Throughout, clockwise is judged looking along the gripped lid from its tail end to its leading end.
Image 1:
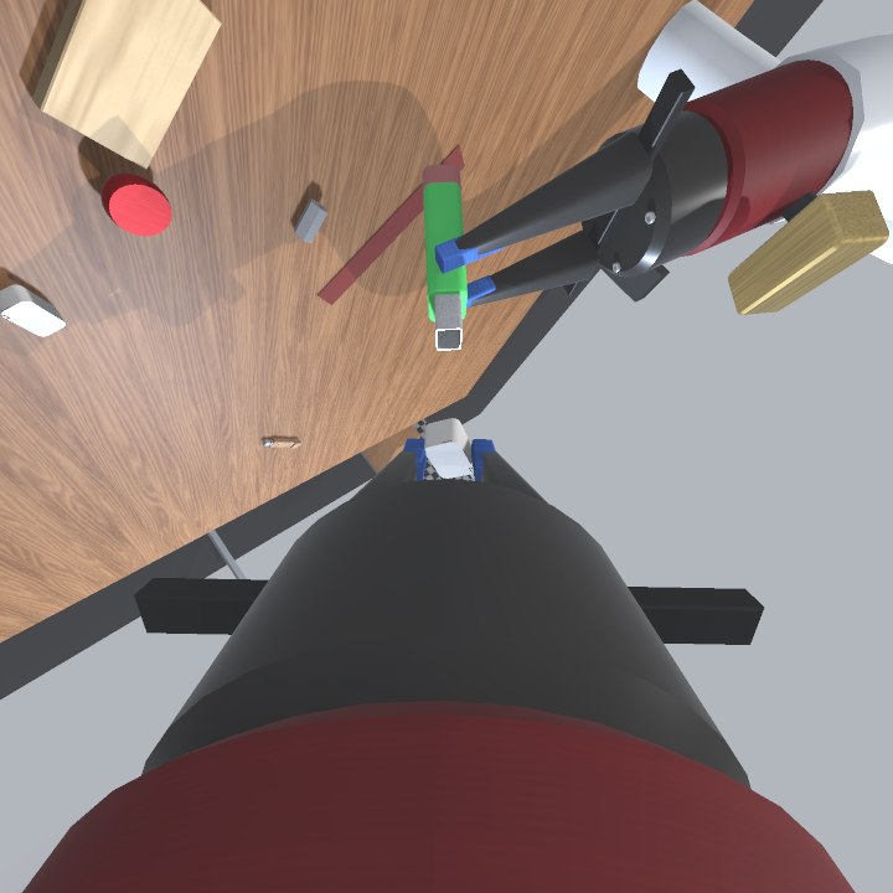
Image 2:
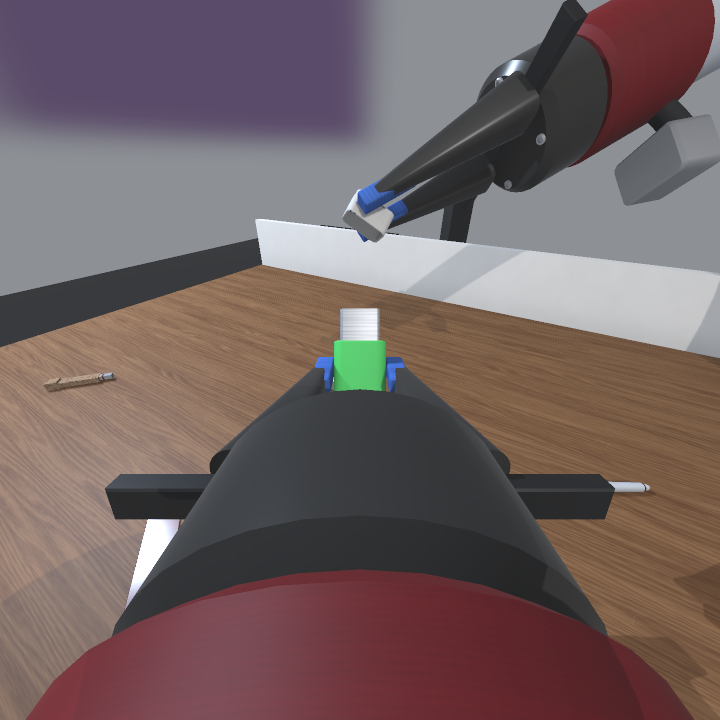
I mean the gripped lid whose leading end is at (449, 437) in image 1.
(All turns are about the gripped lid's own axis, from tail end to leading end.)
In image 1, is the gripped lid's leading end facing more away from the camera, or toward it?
away
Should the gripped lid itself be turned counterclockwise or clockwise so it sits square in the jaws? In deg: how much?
21 deg clockwise
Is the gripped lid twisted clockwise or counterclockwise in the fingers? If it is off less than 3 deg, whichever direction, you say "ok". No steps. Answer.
counterclockwise
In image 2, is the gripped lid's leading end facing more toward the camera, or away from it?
toward
